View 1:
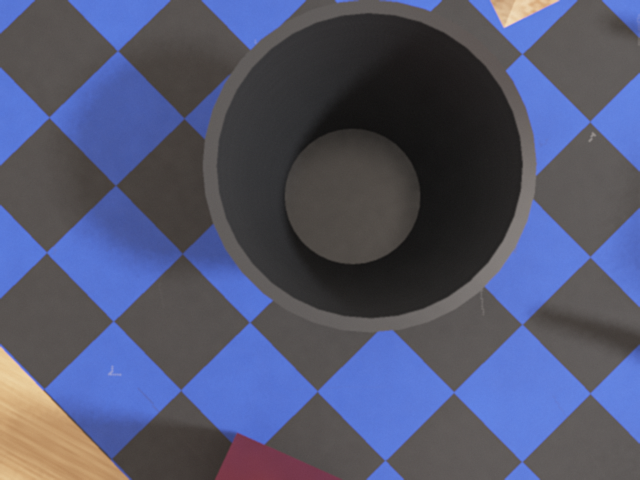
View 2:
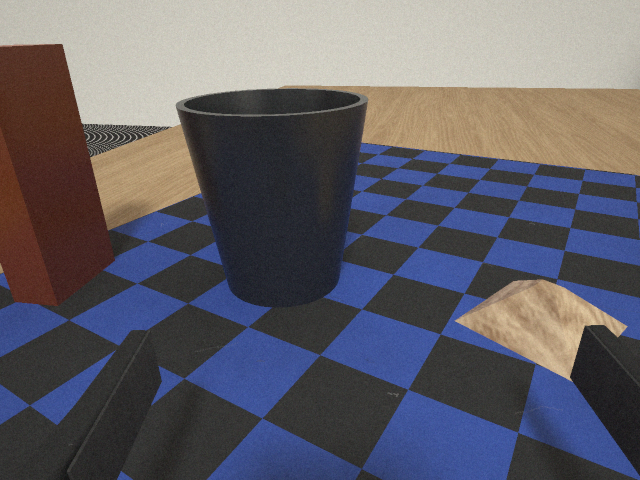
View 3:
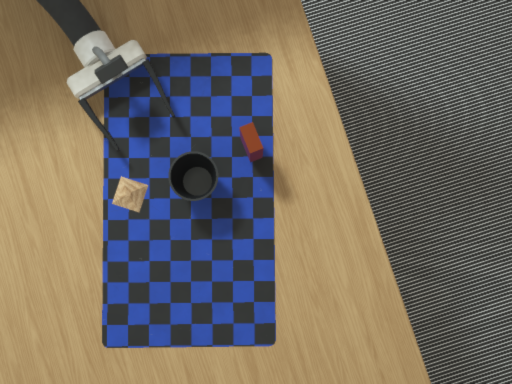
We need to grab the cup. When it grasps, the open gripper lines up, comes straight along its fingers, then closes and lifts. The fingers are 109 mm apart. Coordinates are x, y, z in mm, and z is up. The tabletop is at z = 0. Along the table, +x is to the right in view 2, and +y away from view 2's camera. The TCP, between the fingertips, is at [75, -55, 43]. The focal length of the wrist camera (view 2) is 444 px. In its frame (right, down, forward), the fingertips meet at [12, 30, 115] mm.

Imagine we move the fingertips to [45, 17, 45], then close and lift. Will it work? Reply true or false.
false

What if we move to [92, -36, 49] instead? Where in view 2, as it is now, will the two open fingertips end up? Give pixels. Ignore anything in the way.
[235, 296] and [609, 292]
